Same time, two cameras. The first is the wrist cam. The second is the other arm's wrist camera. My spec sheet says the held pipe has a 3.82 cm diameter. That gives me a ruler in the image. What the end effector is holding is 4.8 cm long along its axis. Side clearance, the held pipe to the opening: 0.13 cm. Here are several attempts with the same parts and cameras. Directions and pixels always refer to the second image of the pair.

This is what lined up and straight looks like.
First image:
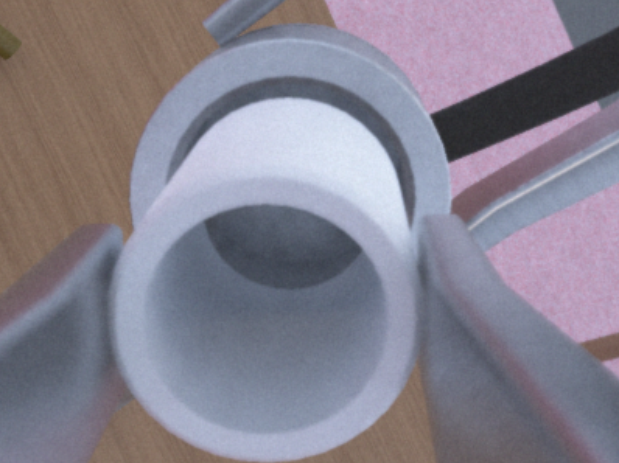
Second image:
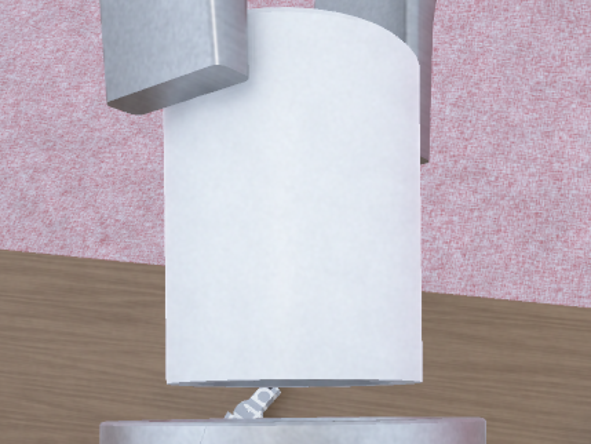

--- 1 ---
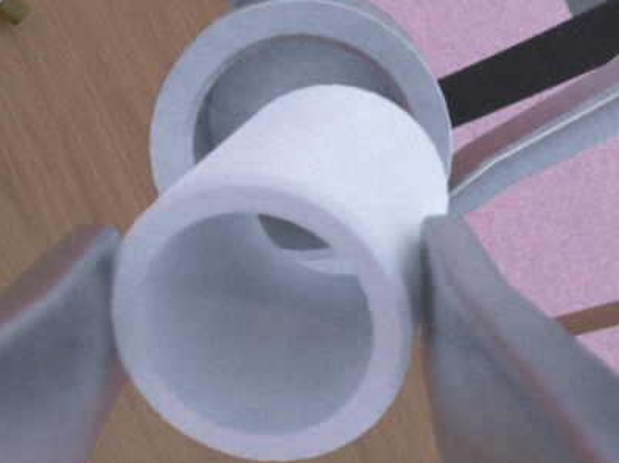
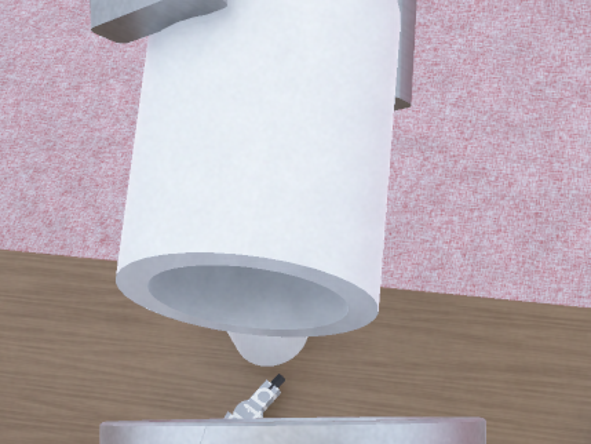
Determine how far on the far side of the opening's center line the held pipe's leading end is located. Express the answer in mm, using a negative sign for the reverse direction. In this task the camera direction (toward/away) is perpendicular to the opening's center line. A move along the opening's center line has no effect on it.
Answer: -2.6

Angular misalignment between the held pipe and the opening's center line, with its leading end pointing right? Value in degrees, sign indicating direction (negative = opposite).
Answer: -6

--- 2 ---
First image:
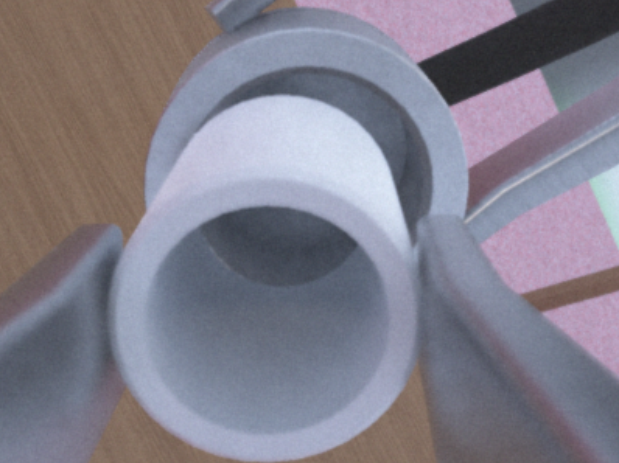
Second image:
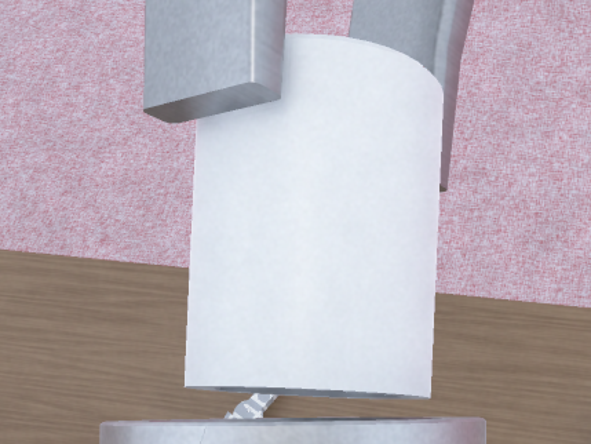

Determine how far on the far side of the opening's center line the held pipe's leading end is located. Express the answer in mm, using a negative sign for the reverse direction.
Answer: 4.3

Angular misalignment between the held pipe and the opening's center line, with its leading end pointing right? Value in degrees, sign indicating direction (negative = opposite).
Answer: -3

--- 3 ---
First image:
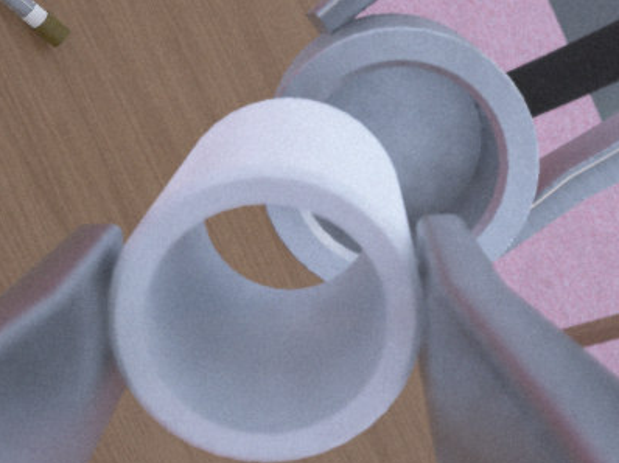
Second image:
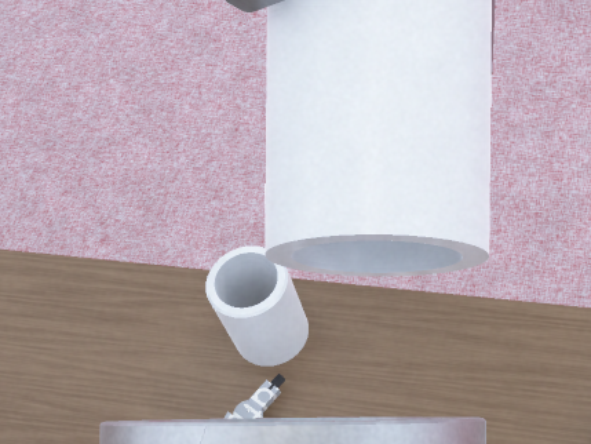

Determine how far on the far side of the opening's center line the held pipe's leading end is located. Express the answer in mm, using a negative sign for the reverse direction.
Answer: 16.3

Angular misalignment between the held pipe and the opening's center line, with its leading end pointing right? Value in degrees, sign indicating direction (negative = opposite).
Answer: -1

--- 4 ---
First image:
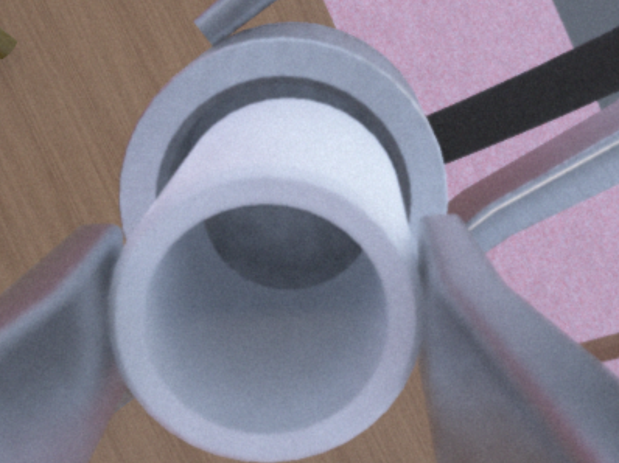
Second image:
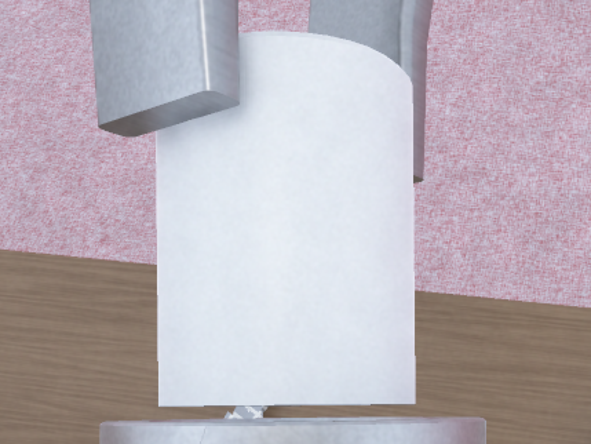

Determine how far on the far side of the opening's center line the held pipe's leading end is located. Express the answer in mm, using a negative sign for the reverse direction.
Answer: -0.3

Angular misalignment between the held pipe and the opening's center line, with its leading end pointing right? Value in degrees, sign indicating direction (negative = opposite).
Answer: 0

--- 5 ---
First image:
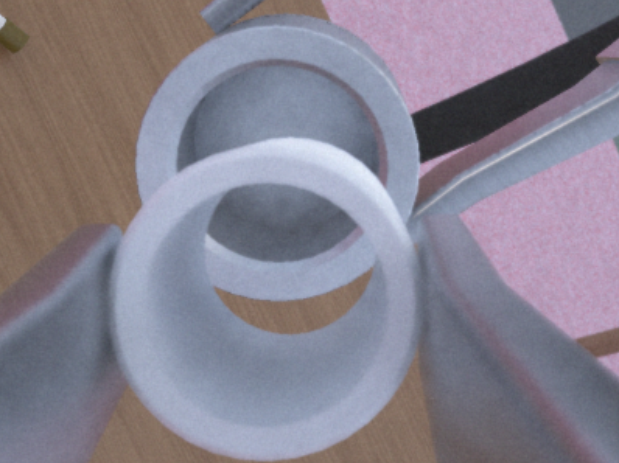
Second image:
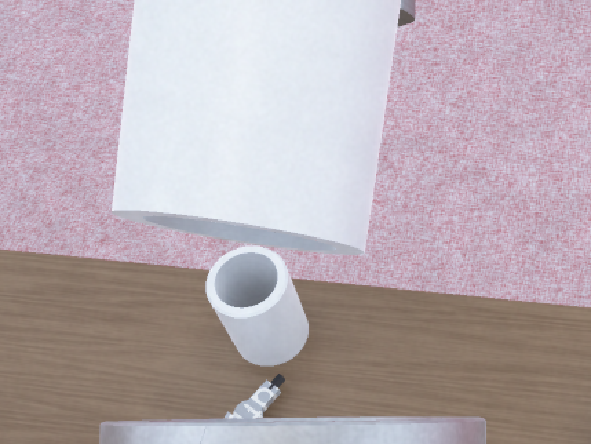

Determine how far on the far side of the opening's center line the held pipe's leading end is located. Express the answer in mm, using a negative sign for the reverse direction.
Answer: 2.1

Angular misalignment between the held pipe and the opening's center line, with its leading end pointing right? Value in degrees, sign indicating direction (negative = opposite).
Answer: -8
